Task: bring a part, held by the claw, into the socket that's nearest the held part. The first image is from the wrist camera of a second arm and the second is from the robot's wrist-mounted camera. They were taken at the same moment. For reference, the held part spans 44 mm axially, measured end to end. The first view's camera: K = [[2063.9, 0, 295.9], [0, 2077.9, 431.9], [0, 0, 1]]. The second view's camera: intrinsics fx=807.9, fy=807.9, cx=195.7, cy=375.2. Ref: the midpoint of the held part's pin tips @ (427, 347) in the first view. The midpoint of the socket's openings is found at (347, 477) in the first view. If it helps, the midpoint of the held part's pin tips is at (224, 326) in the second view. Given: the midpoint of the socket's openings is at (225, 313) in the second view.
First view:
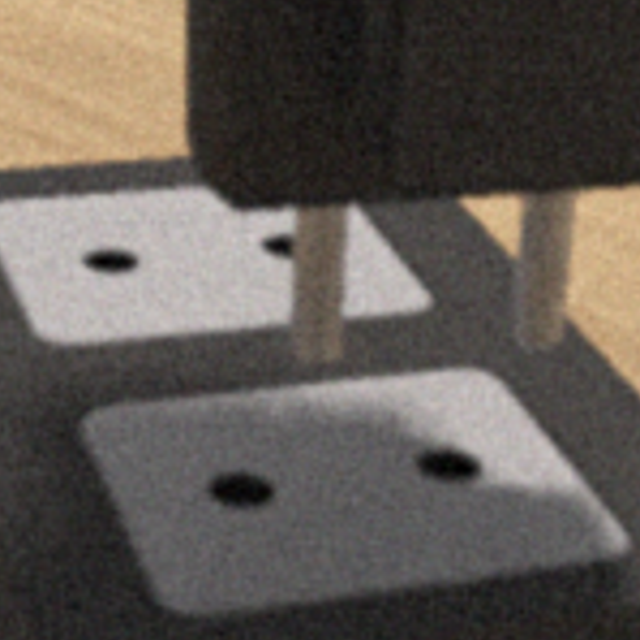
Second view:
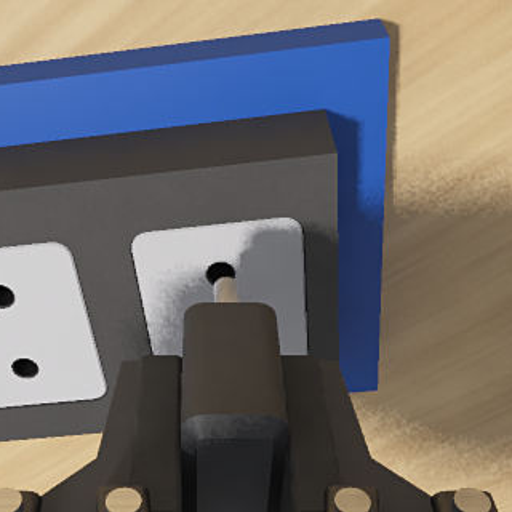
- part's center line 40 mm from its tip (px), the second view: (230, 497)
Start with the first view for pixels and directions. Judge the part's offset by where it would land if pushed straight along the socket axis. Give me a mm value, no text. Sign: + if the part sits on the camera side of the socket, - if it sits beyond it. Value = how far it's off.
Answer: -2
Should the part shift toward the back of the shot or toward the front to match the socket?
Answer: Toward the front
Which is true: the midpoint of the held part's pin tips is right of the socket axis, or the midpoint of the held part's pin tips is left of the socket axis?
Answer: right
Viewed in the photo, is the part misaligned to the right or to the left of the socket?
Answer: Right
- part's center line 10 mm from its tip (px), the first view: (434, 237)
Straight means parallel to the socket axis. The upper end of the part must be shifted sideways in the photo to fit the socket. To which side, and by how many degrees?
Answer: Right, 2°
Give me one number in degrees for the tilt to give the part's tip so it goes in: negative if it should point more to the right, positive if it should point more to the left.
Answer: +2°
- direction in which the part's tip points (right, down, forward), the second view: [0.00, -0.69, 0.72]
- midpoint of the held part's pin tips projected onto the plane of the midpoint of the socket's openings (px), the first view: (412, 470)
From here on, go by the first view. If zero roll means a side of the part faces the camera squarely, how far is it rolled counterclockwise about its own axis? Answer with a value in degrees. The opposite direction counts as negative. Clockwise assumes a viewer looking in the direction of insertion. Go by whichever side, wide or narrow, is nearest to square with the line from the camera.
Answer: 17
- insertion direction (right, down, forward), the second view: [0.00, -0.66, 0.75]
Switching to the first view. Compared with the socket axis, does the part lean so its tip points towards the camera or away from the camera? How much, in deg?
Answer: away, 1 degree
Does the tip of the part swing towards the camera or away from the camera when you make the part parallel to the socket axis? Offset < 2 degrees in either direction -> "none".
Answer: none
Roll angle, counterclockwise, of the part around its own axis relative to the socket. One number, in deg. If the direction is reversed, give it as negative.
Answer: -7
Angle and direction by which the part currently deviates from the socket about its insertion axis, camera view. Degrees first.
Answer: 7° clockwise
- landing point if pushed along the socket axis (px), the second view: (223, 288)
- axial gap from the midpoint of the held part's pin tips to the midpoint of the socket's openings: 12 mm
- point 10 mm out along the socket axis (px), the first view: (357, 374)
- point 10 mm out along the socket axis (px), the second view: (226, 344)
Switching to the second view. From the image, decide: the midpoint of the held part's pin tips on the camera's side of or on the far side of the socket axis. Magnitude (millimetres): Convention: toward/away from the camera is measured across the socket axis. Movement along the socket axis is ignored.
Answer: camera's side, 6 mm
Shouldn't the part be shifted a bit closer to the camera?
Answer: No
